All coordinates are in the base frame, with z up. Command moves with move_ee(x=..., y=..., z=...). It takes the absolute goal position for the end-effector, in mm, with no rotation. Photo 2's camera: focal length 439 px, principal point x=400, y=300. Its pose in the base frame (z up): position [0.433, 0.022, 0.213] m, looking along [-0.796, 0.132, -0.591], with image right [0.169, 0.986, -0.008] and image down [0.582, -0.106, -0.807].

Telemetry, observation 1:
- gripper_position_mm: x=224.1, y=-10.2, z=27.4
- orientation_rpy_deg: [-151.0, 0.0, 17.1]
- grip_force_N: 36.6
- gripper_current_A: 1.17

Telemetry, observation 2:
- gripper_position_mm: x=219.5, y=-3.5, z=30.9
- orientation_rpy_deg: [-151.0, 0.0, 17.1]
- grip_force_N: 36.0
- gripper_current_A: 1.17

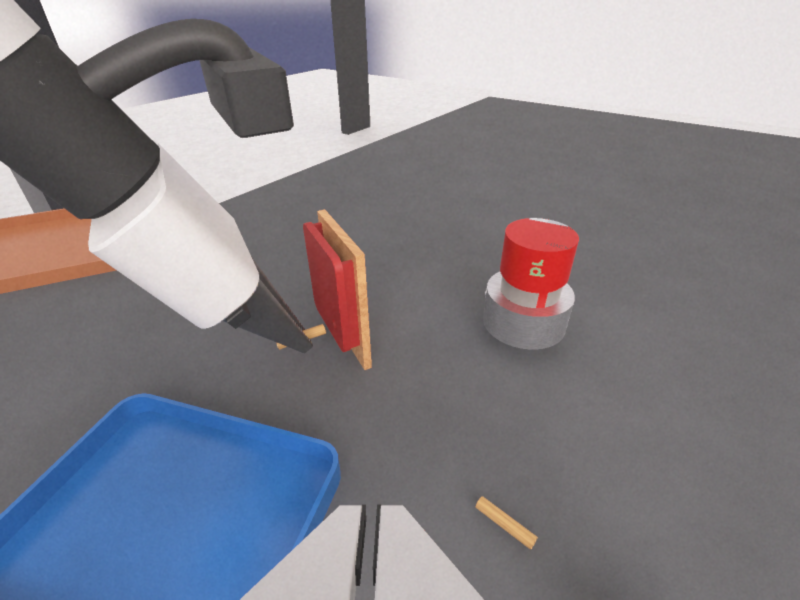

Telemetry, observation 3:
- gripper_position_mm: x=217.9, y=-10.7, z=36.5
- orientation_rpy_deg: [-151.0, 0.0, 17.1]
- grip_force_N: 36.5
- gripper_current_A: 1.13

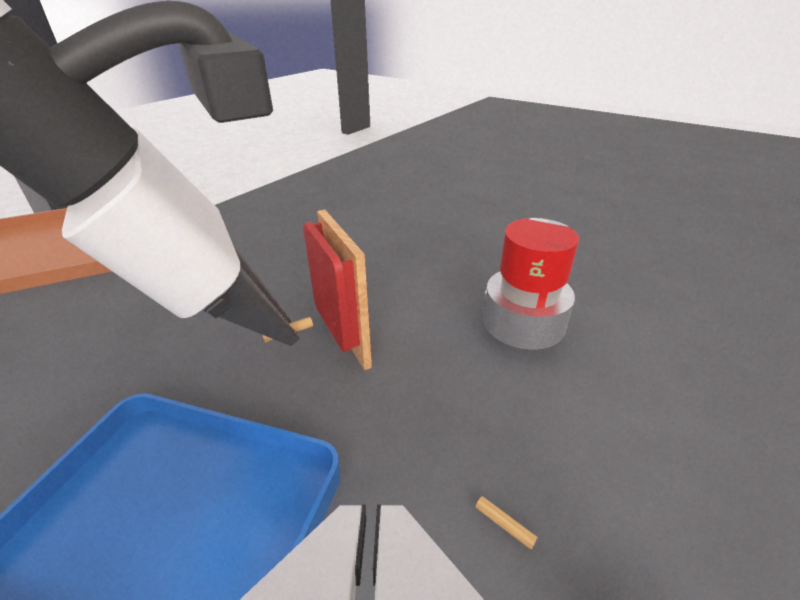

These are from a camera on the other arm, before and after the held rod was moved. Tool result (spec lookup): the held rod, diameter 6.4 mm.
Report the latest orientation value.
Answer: [-151.0, 0.0, 17.1]
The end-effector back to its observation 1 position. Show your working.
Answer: Now at x=217.9, y=-10.7, z=36.5
Move by x=6.2, y=0.5, z=-9.1
x: 217.9 + 6.2 = 224.1
y: -10.7 + 0.5 = -10.2
z: 36.5 - 9.1 = 27.4
Answer: move_ee(x=224.1, y=-10.2, z=27.4)
